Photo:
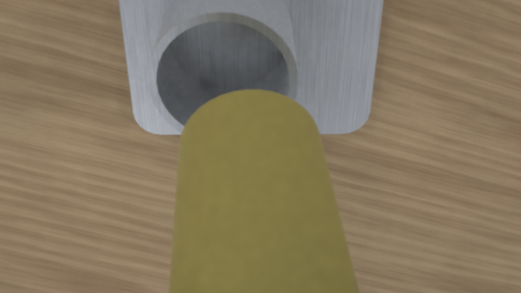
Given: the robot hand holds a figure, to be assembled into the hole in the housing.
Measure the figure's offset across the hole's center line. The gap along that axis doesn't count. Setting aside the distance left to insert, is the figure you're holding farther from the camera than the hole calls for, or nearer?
Farther
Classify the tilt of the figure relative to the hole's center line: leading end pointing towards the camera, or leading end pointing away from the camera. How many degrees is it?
towards, 2 degrees
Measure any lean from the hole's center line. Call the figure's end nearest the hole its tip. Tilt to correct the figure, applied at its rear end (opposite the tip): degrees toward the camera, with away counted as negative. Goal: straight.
2°
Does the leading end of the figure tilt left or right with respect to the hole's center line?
left
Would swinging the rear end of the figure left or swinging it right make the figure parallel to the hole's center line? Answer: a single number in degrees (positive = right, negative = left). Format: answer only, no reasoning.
-3
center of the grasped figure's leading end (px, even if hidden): (250, 147)
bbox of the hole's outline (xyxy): [156, 21, 289, 137]
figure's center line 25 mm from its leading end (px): (259, 257)
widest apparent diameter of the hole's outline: 133 px
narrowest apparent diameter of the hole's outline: 116 px
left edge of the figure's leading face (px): (182, 147)
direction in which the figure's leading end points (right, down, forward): [-0.05, -0.57, 0.82]
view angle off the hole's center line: 29 degrees
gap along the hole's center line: 20.0 mm
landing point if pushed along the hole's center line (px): (250, 89)
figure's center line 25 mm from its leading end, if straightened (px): (249, 252)
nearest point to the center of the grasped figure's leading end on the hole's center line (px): (218, 140)
